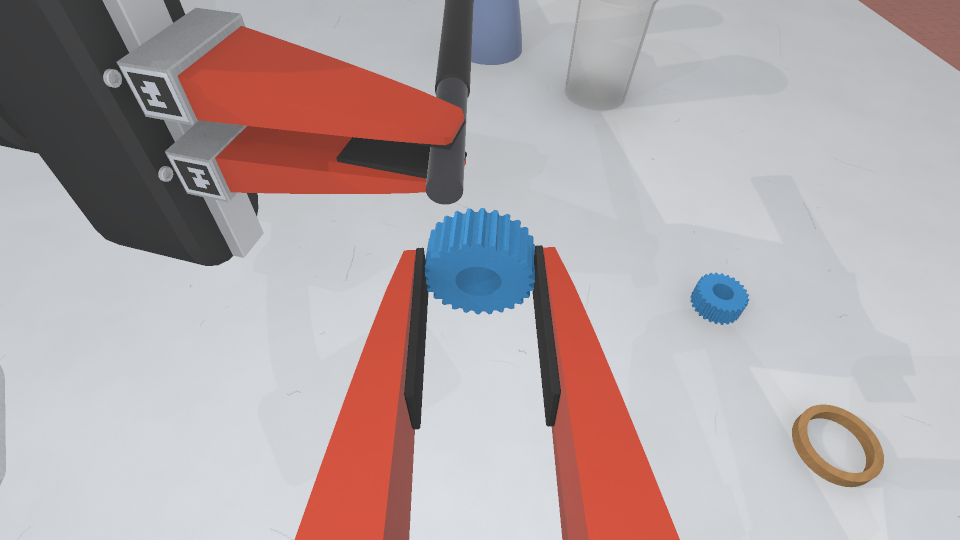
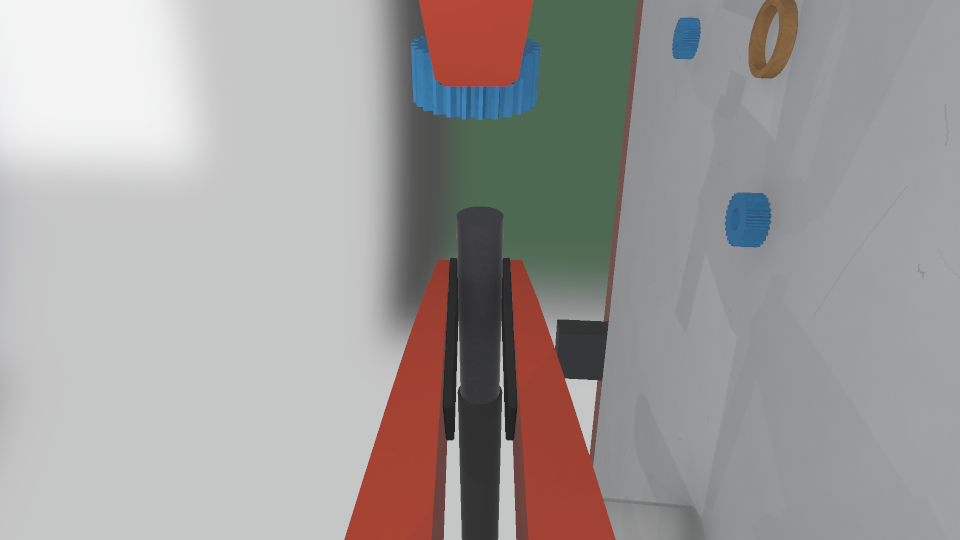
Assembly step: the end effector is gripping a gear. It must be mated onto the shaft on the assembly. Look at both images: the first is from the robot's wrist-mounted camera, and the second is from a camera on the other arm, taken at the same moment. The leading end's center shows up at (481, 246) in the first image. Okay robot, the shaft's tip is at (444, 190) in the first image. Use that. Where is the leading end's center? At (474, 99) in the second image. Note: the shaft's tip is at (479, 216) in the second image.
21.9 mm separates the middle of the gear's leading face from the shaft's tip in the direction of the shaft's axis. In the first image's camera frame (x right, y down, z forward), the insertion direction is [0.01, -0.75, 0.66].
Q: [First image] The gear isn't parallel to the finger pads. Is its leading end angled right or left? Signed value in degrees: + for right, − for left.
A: 5

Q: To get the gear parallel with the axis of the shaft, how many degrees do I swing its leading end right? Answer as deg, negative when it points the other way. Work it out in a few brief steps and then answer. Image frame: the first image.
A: Leading end at (481, 246)
10 mm back along its center line: (478, 279)
If it were straight, that would be at (481, 278)
The difference has a component of 2.5 px left
At about 4.39 px/mm, that's 2.5 / 4.39 = 0.6 mm
Its back end leans asin(0.6 / 10) = 3° that way, so its leading end points right
Final answer: -3

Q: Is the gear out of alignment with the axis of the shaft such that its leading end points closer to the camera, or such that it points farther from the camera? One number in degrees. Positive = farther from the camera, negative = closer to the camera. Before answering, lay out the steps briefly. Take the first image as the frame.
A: If it were straight, the gear would be seen about 46° from end-on
It's seen about 48° from end-on
Its back end leans 48 - 46 = 2° farther from the camera, so its leading end points closer to the camera
Final answer: -2

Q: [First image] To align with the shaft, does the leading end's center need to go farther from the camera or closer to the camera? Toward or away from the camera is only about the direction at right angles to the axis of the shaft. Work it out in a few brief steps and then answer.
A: The first image: leading end at (481, 246), shaft at (444, 190)
The second image: leading end at (474, 99), shaft at (479, 216)
Let g be the gap along the axis, d the offset away from the first image's camera, and s the offset to the right in the first image
s ≈ 10.0 mm
In the first image it looks 12.5 mm out along the axis: 0.65 g + 0.76 d - 0.04 s = 12.5
In the second image it looks 24.1 mm out along the axis: 0.9 g - 0.03 d + 0.43 s = 24.1
Solving: g = 21.9 mm, d = -1.8 mm
Final answer: farther
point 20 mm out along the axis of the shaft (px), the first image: (440, 244)
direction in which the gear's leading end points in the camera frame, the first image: [0.07, -0.77, 0.64]
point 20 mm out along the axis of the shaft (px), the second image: (479, 122)
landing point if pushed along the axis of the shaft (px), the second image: (475, 197)
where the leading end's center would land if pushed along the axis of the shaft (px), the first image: (482, 187)

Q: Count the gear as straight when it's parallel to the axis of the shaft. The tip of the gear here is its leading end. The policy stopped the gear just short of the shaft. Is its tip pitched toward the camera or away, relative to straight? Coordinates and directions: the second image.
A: Its tip is pitched away from the camera.
